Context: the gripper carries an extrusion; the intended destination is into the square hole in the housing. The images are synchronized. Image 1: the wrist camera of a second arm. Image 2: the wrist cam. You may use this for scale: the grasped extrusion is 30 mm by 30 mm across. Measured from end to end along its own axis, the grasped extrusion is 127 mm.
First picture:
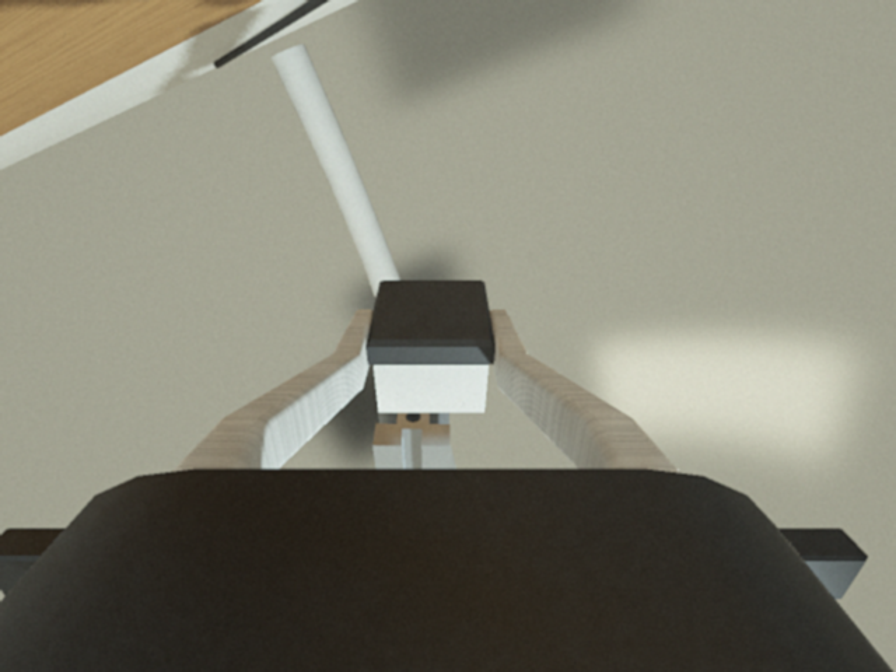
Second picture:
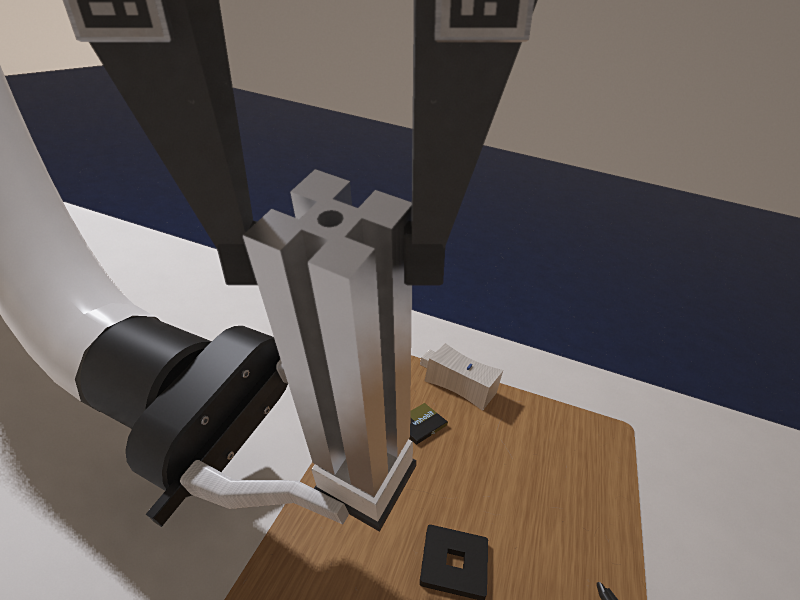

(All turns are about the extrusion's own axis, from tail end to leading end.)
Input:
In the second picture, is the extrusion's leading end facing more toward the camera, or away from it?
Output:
away
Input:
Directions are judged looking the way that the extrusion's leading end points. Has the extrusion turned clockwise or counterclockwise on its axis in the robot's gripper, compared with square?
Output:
clockwise
